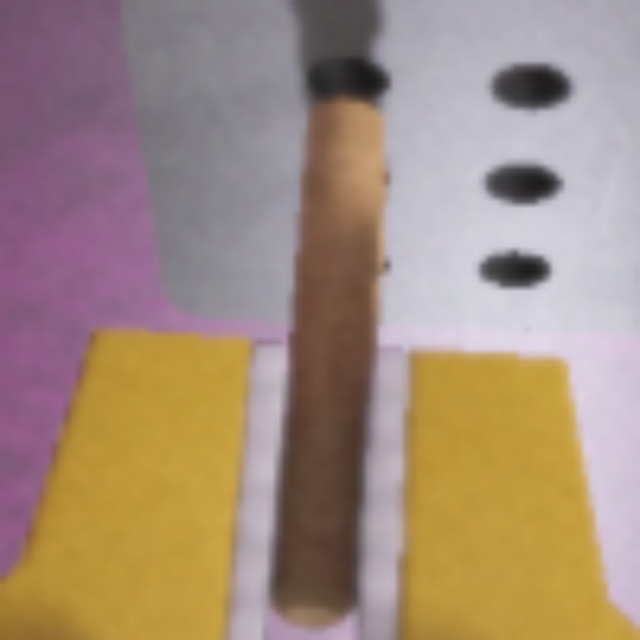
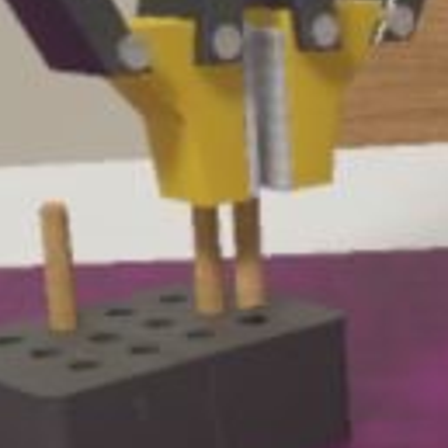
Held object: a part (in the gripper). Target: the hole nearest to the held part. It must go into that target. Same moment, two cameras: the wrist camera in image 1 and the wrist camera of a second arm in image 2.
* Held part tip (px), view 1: (346, 110)
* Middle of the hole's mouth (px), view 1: (348, 80)
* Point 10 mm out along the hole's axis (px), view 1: (338, 229)
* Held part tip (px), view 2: (252, 307)
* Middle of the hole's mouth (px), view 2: (253, 320)
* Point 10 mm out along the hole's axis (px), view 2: (249, 258)
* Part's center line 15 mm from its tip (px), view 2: (245, 213)
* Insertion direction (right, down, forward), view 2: [0.04, 0.93, 0.35]
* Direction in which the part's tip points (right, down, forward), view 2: [0.04, 0.94, 0.35]
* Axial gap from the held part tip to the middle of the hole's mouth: 2.0 mm
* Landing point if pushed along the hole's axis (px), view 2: (253, 320)
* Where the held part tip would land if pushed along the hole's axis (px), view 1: (348, 81)
